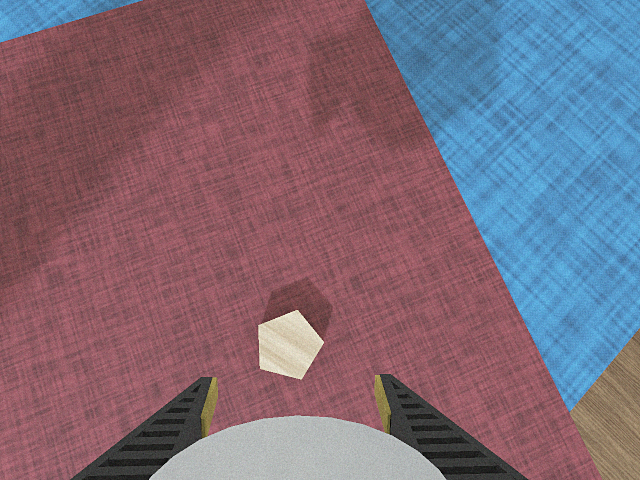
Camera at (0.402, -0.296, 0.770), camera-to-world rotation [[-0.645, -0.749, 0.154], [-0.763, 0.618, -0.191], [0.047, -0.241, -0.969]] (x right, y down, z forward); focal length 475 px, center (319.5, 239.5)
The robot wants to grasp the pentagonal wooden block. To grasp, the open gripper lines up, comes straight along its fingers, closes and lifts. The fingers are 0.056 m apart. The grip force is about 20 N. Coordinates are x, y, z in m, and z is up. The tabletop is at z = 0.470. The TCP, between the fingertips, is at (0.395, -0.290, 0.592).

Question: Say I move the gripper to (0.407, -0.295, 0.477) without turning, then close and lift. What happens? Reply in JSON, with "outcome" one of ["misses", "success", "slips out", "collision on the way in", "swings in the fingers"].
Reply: {"outcome": "success"}

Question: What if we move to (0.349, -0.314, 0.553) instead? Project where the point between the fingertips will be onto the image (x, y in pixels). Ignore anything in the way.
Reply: (407, 425)

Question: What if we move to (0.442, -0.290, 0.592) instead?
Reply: (215, 283)
